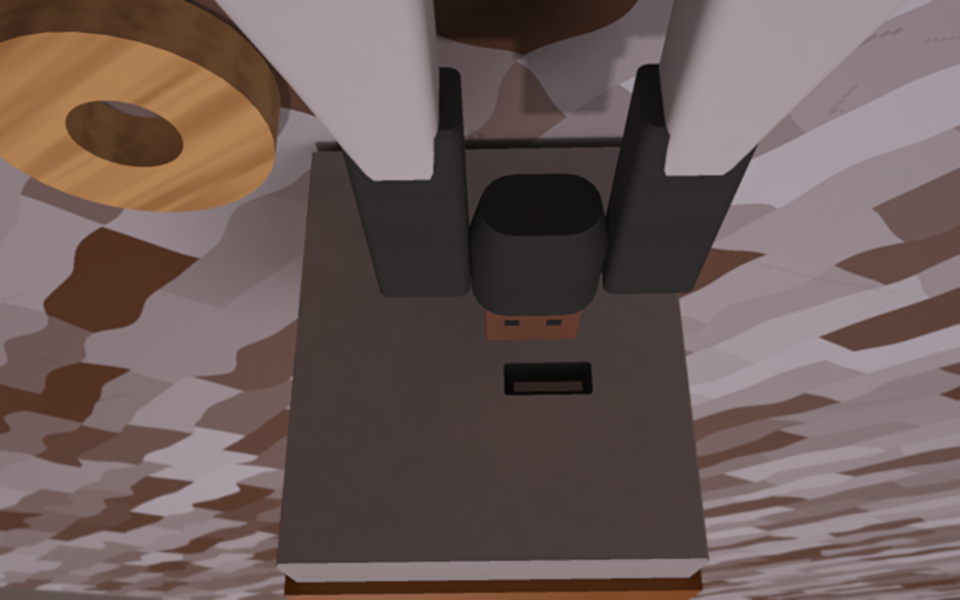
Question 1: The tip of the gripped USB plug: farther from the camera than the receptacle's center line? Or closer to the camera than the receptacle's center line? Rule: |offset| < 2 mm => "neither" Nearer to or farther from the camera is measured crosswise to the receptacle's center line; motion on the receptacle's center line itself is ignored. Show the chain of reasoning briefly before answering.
Tip at (530, 324), receptacle at (548, 378)
Gap along the axis ≈ 9.0 mm
Pushed straight in, it lands at (528, 350)
Its miss has a component of 25.2 px farther from the camera
Scale that way ≈ 6.58 px/mm
Offset = 25.2 / 6.58 = 3.8 mm
Answer: Farther
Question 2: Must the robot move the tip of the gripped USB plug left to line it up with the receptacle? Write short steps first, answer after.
Tip at (530, 324), receptacle at (548, 378)
Gap along the axis ≈ 9.0 mm
Pushed straight in, it lands at (528, 350)
Its miss has a component of 22.6 px left
Scale that way ≈ 7.09 px/mm
Offset = 22.6 / 7.09 = 3.2 mm
Answer: No
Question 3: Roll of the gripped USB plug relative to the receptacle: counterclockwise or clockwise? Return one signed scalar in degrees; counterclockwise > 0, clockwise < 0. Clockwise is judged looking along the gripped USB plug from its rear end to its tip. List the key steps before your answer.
Across its tip, its midline runs from (485, 325) to (575, 324)
Matched to the receptacle, that would run from (485, 325) to (575, 324)
So it's rolled about 0°
Answer: 0
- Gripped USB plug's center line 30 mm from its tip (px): (540, 205)
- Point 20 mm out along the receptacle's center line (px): (556, 319)
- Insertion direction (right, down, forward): [0.01, 0.42, 0.91]
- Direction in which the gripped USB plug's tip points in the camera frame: [0.01, 0.42, 0.91]
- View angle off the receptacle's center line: 21°
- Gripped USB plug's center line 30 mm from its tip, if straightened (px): (540, 205)
